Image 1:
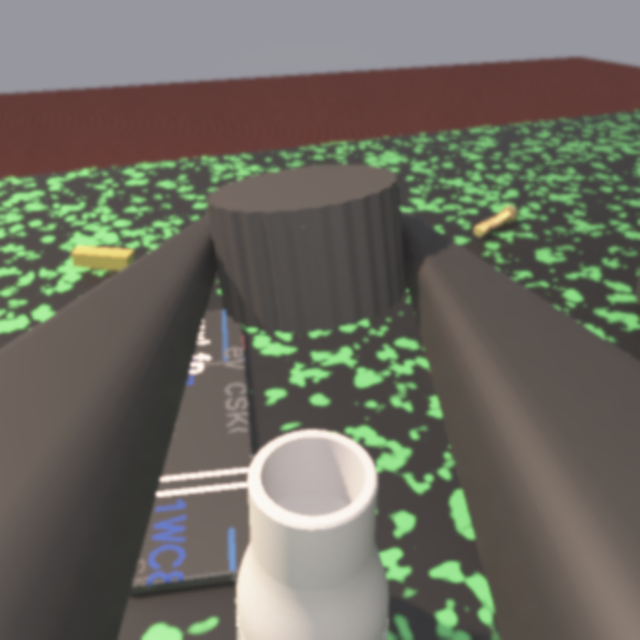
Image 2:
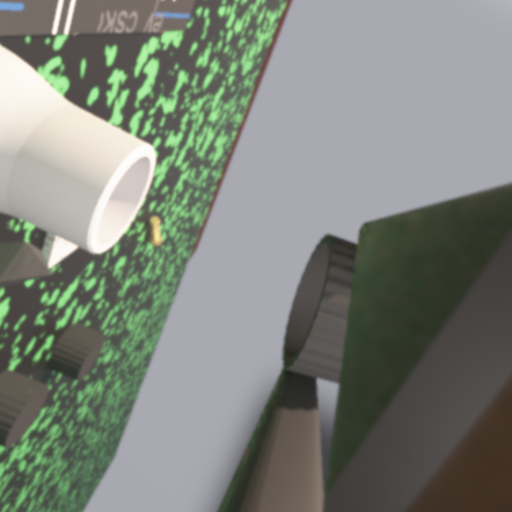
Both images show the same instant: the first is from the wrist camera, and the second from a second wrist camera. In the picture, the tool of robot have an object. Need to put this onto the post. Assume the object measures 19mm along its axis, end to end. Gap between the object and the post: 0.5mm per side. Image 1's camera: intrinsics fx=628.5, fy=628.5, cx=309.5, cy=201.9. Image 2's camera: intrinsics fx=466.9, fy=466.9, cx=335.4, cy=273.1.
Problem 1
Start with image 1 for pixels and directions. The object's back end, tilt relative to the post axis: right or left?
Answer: Left
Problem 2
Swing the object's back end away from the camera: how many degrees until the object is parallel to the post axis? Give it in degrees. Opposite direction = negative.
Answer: -6
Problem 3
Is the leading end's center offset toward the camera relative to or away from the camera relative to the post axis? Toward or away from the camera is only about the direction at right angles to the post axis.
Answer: Toward
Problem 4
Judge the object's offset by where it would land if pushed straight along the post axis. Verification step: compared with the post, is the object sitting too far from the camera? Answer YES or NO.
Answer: NO
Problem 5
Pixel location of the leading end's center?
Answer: (314, 291)
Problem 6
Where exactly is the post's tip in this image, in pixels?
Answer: (313, 473)
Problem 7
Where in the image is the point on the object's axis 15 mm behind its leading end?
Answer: (304, 206)
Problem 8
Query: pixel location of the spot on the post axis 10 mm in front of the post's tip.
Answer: (313, 432)
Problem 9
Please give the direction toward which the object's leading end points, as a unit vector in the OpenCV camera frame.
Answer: [0.12, 0.96, 0.24]
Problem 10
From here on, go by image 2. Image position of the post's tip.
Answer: (125, 200)
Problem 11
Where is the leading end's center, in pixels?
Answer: (305, 300)
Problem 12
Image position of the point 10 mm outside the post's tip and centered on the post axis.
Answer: (169, 222)
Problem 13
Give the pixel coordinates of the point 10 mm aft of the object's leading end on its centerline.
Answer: (347, 313)
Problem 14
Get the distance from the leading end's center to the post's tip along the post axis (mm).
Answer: 43.5 mm
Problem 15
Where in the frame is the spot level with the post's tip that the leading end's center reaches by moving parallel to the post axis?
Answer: (115, 206)
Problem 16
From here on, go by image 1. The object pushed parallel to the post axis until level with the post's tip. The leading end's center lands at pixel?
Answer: (314, 491)
